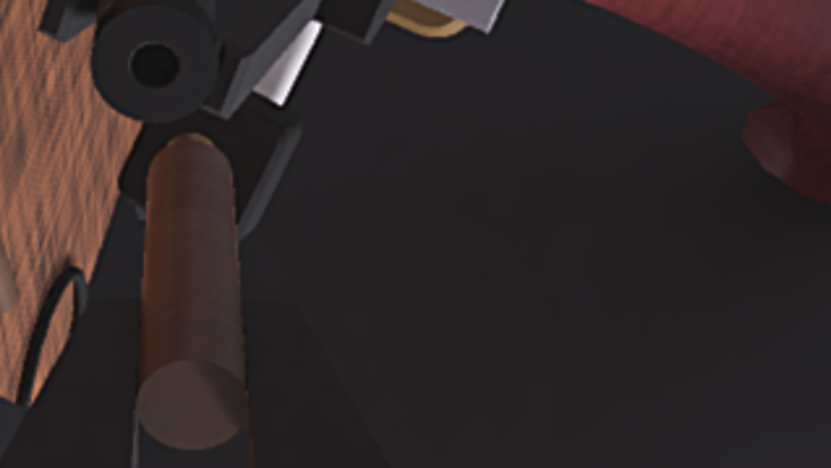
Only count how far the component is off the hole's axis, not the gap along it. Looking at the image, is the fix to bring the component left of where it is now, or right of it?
The fix is to bring it left.
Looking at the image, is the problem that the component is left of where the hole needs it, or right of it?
It's right of it.
